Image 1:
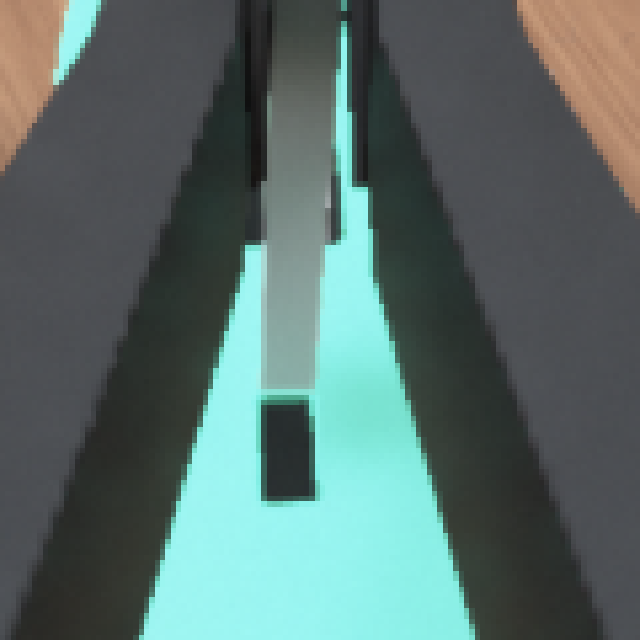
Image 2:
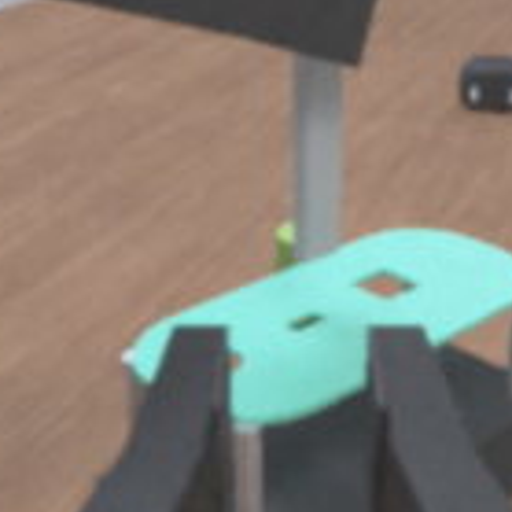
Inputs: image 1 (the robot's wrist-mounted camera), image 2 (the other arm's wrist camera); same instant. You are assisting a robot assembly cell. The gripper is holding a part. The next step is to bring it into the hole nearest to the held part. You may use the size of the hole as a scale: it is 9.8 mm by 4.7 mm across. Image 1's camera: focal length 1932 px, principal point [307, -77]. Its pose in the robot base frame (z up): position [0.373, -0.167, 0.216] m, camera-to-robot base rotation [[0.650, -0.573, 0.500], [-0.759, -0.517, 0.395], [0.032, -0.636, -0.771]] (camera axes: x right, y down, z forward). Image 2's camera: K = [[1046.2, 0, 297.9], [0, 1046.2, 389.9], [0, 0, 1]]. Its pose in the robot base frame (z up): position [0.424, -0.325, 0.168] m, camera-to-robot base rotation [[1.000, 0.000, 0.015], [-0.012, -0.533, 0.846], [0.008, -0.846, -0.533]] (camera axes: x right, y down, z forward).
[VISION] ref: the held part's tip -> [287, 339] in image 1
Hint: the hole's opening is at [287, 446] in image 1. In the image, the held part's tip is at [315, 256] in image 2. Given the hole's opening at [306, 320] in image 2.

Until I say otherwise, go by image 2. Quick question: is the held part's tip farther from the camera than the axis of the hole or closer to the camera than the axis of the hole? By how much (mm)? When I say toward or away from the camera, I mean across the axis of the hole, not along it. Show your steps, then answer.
Image 2: tip at [315, 256], hole at [306, 320]
Image 1: tip at [287, 339], hole at [287, 446]
Let g be the gap along the axis, d the offset away from image 2's camera, and s the offset to the right in image 2
s ≈ 1.8 mm
In image 2 it looks 13.5 mm out along the axis: 0.88 g + 0.47 d = 13.5
In image 1 it looks -0.5 mm across the axis (right is positive): -0.77 d + 0.64 s = -0.5
Solving: g = 14.2 mm, d = 2.1 mm
Final answer: Farther, 2.1 mm
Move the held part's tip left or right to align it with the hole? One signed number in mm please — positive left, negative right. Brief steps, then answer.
Tip at [315, 256], hole at [306, 320]
Gap along the axis ≈ 14.3 mm
Pushed straight in, it lands at [314, 315]
Its miss has a component of 8.1 px right
Scale that way ≈ 4.56 px/mm
Offset = 8.1 / 4.56 = 1.8 mm
Final answer: 1.8
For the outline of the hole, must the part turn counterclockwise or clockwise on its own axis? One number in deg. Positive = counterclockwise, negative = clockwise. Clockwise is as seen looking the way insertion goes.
3
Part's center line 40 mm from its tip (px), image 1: [302, 50]
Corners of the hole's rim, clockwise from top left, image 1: [258, 394], [312, 392], [318, 500], [261, 502]
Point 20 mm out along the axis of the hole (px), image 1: [293, 336]
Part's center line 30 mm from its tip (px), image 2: [317, 117]
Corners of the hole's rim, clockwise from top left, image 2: [282, 323], [314, 309], [329, 316], [297, 331]
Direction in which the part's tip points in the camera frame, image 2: [-0.01, 0.85, 0.53]
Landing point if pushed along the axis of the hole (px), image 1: [283, 416]
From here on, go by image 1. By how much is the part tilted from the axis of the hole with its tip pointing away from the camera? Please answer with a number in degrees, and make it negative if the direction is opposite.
0
